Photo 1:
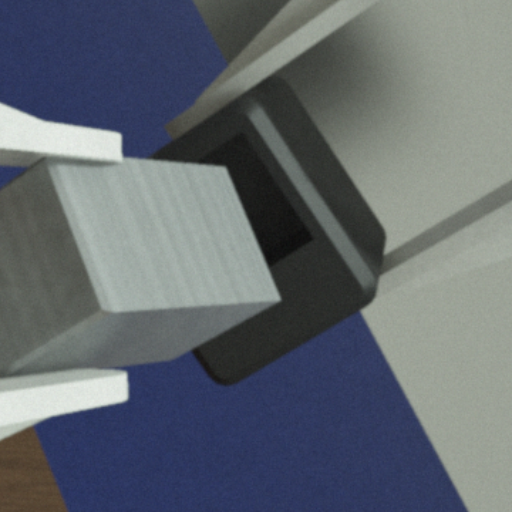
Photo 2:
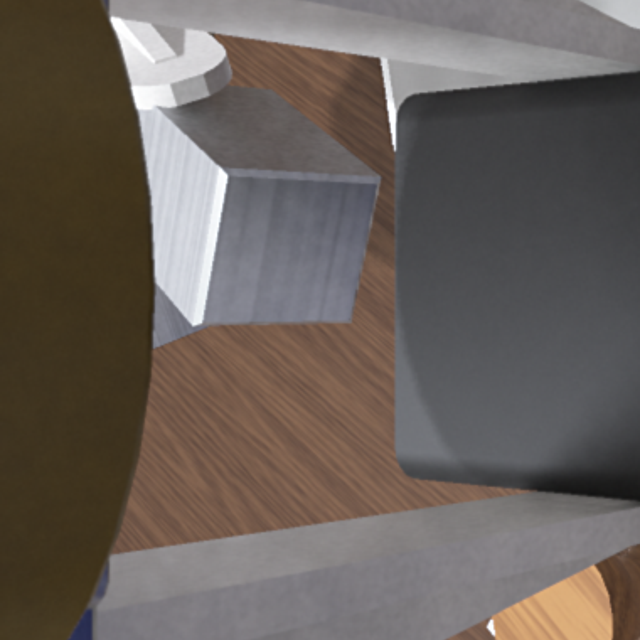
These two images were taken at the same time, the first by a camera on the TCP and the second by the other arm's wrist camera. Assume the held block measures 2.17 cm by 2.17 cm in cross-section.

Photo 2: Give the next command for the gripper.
Swing the held block's rear end 23 degrees toward the bottom of the picture and 15 degrees to the near side, pivoting on its tip. Roll it 3 degrees counterclockwise, as seen from its rear end. Move the held block 1 mm toward the top of the picture and 2 mm to the far side. Then slide it straight in.

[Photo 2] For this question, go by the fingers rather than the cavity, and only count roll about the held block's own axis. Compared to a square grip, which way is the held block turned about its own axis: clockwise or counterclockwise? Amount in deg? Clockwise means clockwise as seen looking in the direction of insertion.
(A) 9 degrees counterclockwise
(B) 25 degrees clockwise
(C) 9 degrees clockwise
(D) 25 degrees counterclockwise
D
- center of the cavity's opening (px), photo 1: (225, 219)
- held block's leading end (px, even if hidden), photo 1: (201, 265)
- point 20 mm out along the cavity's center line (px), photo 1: (204, 246)
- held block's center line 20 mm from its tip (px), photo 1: (117, 267)
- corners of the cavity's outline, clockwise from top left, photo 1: (138, 200), (242, 131), (314, 239), (209, 304)
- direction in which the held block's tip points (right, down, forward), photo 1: [0.58, -0.04, 0.81]
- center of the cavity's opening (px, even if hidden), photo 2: (484, 242)
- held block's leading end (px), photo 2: (291, 251)
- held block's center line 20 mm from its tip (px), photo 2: (235, 197)
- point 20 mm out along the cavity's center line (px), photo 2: (369, 245)
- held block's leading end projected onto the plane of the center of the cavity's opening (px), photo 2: (473, 248)
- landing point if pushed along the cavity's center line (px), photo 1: (235, 218)

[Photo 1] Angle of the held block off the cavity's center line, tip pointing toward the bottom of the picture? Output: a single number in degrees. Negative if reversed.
11

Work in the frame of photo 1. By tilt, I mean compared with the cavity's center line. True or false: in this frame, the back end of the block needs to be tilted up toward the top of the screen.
False

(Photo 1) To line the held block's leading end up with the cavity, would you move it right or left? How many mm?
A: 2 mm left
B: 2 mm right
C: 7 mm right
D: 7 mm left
A

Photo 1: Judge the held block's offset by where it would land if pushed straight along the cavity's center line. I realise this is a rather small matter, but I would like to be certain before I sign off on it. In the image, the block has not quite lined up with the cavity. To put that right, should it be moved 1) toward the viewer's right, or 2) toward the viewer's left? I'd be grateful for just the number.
2
